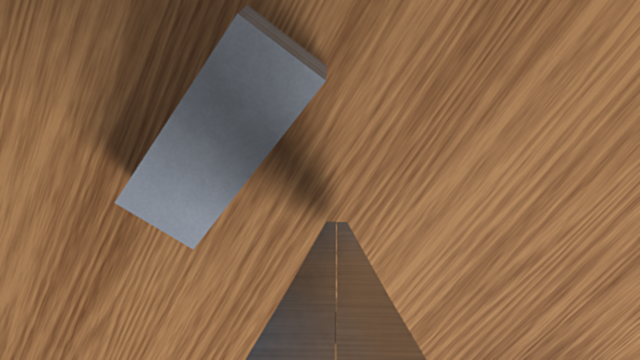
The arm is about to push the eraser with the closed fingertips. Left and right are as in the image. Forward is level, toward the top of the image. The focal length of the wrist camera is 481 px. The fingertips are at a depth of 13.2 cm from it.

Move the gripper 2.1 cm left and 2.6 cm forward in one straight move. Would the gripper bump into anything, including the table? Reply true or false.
true
